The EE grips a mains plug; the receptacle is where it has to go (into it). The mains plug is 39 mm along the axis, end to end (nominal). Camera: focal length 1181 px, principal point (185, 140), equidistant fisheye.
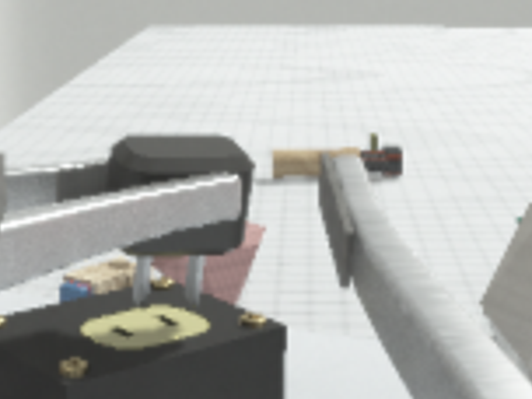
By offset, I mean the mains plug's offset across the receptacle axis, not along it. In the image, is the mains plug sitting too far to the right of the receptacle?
Yes

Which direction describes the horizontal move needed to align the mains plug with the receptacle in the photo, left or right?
Left

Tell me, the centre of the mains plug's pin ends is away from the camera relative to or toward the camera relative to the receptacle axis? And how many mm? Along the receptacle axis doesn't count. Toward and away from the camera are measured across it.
Unclear from this view: somewhere between 8 mm toward and 3 mm away. A closer look or another angle would help.

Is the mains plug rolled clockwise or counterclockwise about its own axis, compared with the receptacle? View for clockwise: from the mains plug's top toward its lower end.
clockwise

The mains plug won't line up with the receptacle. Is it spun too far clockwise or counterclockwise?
It's spun 18.2° too far clockwise.

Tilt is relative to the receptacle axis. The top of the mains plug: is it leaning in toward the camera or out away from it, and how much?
In toward the camera, 8.8 degrees

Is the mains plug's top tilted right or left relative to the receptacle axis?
right

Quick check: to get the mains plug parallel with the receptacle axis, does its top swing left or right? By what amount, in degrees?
left, 6.9°

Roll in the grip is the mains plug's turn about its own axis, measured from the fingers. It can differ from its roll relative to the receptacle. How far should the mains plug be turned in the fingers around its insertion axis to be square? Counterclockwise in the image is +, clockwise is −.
19.1°

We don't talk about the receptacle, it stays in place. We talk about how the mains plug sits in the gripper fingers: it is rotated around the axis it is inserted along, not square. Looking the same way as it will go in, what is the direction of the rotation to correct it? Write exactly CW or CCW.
CCW
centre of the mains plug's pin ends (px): (165, 302)
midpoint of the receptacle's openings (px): (144, 325)
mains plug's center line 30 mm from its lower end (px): (179, 183)
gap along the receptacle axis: 6 mm
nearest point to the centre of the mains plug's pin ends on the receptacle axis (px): (144, 303)
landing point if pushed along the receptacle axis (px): (165, 325)
